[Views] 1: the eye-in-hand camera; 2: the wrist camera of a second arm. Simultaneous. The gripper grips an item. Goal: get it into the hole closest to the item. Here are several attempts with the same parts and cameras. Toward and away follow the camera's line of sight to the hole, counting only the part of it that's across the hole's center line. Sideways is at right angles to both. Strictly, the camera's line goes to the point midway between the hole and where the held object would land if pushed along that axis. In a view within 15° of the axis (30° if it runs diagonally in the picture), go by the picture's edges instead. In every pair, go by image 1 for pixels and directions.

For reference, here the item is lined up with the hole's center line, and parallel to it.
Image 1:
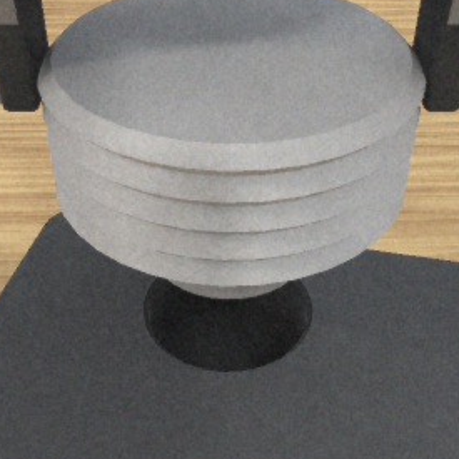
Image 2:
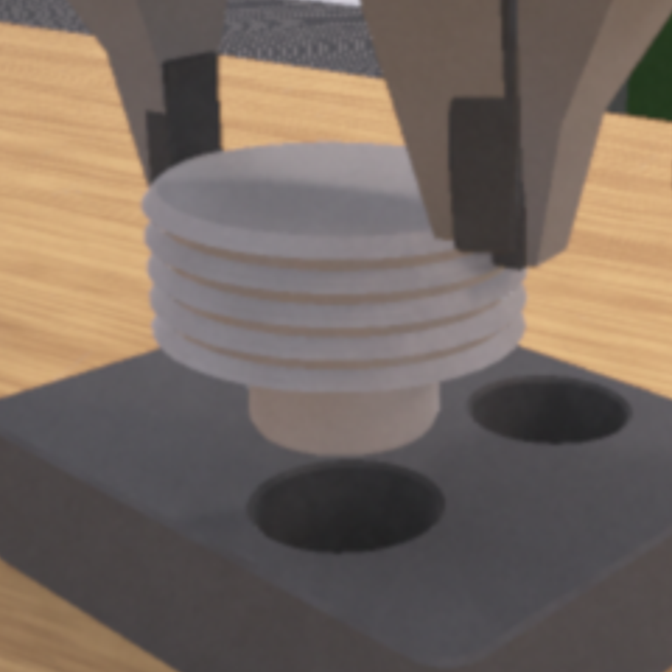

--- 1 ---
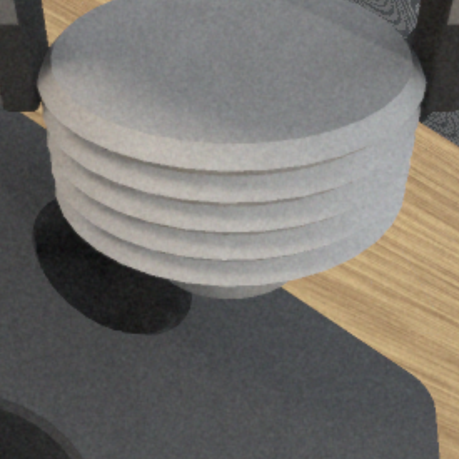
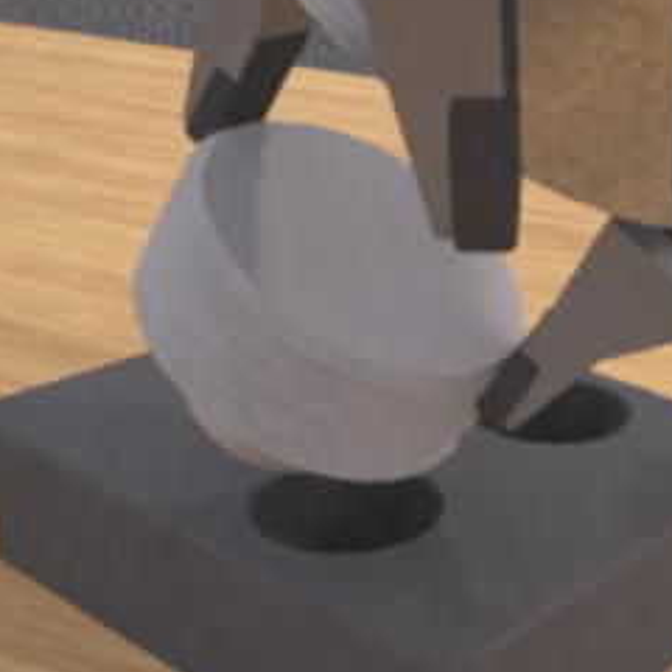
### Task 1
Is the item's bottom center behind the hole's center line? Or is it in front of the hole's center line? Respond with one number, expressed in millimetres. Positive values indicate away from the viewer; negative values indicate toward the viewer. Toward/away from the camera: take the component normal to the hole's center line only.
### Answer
6.3
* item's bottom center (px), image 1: (228, 243)
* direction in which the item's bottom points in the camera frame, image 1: [0.00, 0.78, 0.62]

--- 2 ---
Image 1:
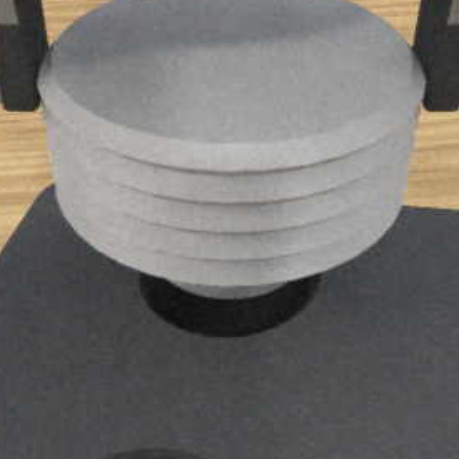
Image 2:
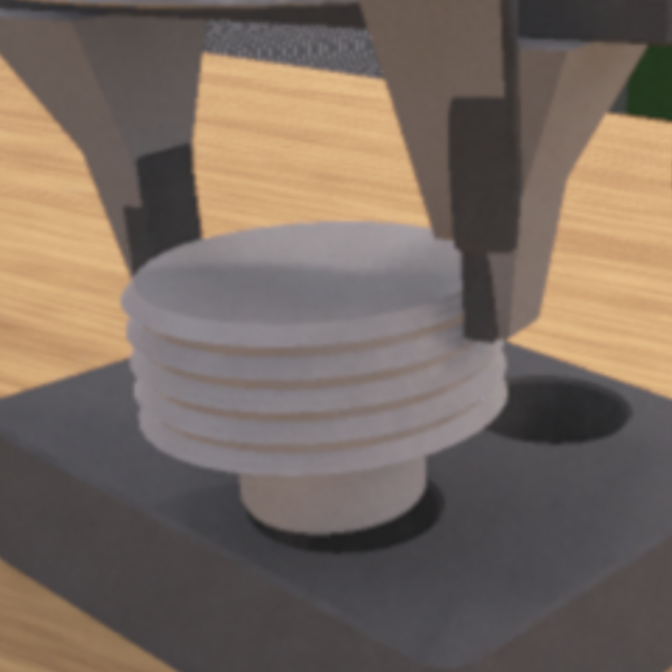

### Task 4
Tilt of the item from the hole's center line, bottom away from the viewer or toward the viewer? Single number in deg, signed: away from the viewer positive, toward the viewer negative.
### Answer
-0.2

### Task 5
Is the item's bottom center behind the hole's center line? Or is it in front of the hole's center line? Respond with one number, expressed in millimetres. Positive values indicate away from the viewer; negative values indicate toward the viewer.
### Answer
3.1
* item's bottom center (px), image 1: (228, 243)
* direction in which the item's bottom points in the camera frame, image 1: [0.00, 0.78, 0.62]

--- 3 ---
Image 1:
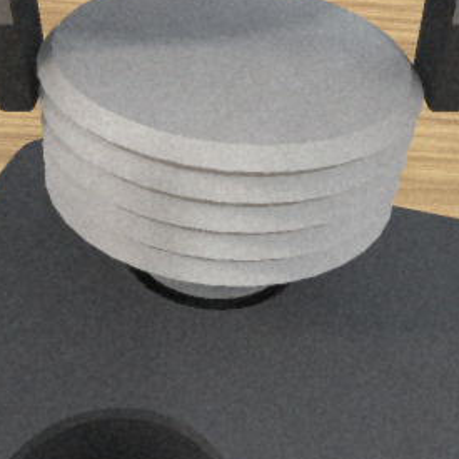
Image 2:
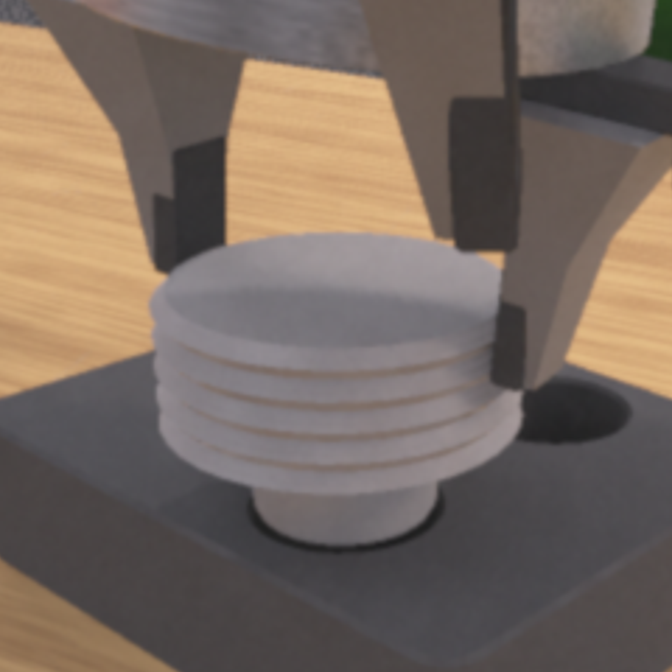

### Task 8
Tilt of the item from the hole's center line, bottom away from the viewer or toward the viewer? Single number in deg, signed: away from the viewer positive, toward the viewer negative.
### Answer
-0.3

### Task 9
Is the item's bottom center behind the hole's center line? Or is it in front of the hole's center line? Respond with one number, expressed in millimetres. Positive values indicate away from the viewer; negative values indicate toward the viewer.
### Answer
0.0
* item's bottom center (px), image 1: (212, 242)
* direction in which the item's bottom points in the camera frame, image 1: [-0.08, 0.78, 0.62]
